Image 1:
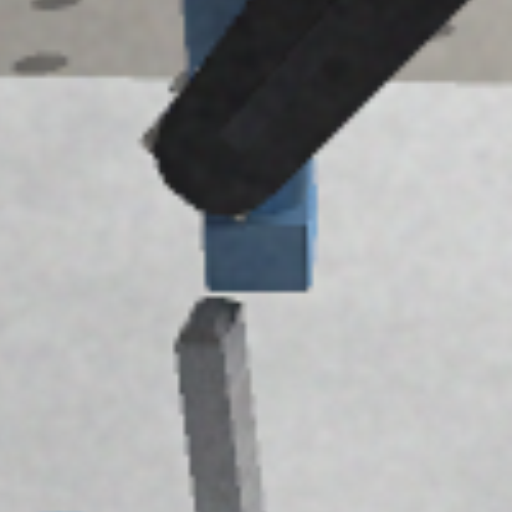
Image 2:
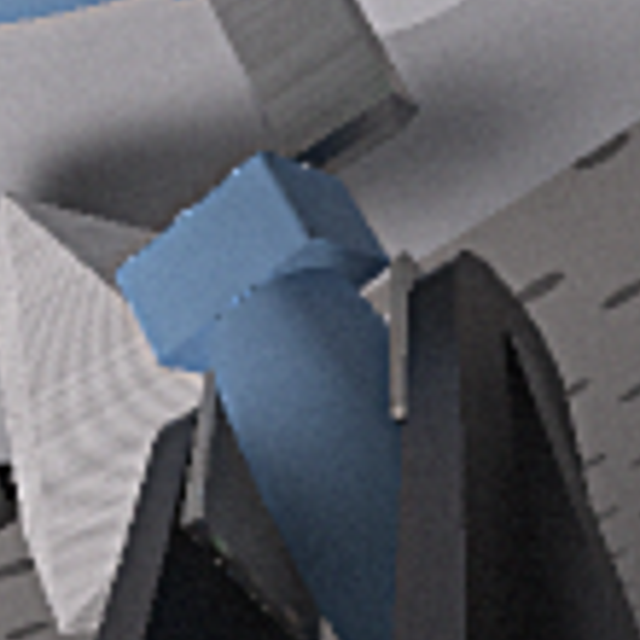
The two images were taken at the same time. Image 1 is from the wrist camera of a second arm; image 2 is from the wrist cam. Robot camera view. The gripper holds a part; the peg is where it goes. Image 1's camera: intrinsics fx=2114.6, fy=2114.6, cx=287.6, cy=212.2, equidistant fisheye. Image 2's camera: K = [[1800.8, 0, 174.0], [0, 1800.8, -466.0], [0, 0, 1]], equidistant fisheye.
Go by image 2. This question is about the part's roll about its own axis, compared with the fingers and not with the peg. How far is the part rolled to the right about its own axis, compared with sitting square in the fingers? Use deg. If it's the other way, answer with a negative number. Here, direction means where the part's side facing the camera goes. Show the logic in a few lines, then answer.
Across its leading end, its midline runs from x=154, y=285 to x=303, y=162
Square in the fingers, that would run from x=150, y=284 to x=307, y=163
So it's rolled about 4° to the left
Answer: -4
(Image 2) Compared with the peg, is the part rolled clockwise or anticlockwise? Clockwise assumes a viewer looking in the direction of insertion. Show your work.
Across its leading end, its midline runs from x=154, y=285 to x=303, y=162
Matched to the peg, that would run from x=147, y=283 to x=310, y=165
So it's rolled about 7° anticlockwise
Answer: anticlockwise
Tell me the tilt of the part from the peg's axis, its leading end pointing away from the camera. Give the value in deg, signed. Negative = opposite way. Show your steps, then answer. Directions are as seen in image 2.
If it were straight, the part would be seen about 66° from end-on
It's seen about 62° from end-on
Its rear end leans 66 - 62 = 4° nearer to the camera, so its leading end points further from the camera
Answer: 4
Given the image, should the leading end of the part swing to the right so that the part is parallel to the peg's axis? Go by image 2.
yes
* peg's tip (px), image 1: x=207, y=312
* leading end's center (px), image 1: x=263, y=257
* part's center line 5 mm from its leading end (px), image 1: x=261, y=217
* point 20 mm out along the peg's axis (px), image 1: x=187, y=135
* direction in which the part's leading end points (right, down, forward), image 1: [0.04, 0.87, 0.49]
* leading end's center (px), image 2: x=228, y=225
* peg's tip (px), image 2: x=362, y=148
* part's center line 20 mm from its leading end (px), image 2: x=354, y=449
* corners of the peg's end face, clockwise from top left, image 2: x=318, y=168, x=393, y=119, x=406, y=128, x=333, y=176
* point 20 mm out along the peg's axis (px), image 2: x=487, y=375
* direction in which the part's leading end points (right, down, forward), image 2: [-0.40, -0.54, 0.74]
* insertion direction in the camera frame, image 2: [-0.37, -0.61, 0.70]
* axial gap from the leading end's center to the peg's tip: 1.1 mm
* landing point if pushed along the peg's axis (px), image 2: x=222, y=212
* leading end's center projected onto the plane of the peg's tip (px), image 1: x=264, y=267
